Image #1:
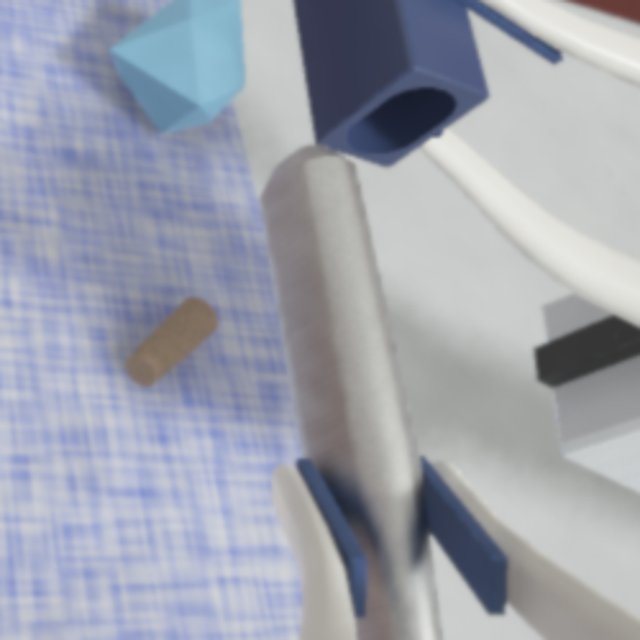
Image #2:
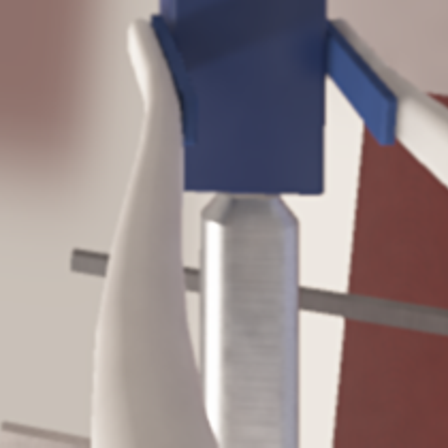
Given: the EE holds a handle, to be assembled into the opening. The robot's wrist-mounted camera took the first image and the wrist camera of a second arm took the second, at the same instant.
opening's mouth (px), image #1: (400, 122)
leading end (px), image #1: (302, 161)
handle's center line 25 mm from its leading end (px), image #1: (332, 320)
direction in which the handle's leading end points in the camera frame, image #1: [-0.06, -0.86, 0.51]
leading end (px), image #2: (249, 192)
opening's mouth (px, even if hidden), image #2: (237, 174)
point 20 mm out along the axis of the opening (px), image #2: (235, 305)
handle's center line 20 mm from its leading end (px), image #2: (249, 313)
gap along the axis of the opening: 9.1 mm
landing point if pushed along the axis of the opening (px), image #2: (249, 139)
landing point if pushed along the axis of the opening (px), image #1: (294, 111)
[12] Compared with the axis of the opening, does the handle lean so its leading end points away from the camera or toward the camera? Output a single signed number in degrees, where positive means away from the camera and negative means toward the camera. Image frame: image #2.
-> +3
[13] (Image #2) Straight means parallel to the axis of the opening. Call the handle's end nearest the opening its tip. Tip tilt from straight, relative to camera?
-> 3° away from the camera.
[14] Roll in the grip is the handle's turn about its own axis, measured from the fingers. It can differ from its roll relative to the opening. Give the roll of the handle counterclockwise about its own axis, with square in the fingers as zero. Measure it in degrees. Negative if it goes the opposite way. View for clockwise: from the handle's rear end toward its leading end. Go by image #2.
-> -29
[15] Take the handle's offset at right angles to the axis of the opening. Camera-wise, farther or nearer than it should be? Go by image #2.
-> Farther
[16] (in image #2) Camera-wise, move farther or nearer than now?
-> Nearer
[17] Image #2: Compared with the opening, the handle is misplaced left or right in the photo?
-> Right
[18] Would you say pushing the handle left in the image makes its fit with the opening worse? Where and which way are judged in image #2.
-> No
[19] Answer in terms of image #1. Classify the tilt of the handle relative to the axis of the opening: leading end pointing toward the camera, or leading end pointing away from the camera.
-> toward
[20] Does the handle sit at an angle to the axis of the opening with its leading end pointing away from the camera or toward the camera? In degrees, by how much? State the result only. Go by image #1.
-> toward, 2°
